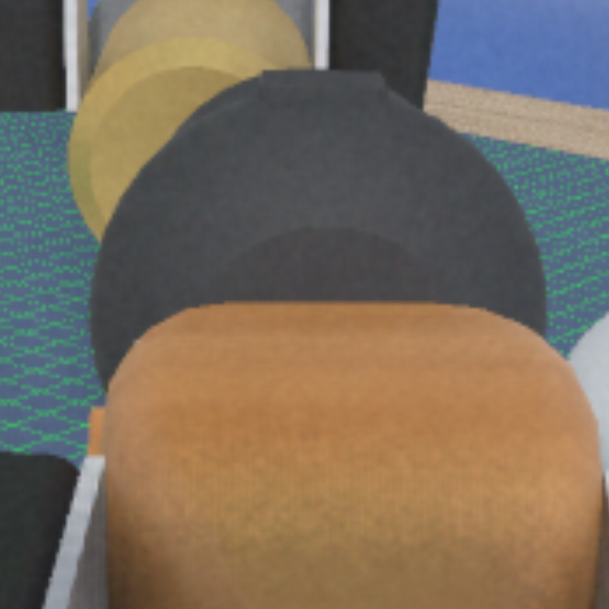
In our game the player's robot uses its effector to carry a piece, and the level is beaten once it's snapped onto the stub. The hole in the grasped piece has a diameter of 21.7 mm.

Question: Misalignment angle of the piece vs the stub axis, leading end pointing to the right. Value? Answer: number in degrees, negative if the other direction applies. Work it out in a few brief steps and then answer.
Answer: Leading end at [306, 230]
50 mm back along its center line: [342, 477]
If it were straight, that would be at [323, 474]
The difference has a component of 19.1 px to the right
At about 18.28 px/mm, that's 19.1 / 18.28 = 1.0 mm
Its rear end leans asin(1.0 / 50) = 1° that way, so its leading end points to the left
So: -1

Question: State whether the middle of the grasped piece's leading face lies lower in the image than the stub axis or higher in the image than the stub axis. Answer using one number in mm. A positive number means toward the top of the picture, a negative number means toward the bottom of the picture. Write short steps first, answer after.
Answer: Leading end at [306, 230], stub at [193, 169]
Gap along the axis ≈ 12.1 mm
Pushed straight on, it lands at [304, 191]
Its miss has a component of 23.3 px toward the bottom of the picture
Scale that way ≈ 11.74 px/mm
Offset = 23.3 / 11.74 = 2.0 mm
So: -2.0

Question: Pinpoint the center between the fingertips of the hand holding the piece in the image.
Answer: [351, 560]
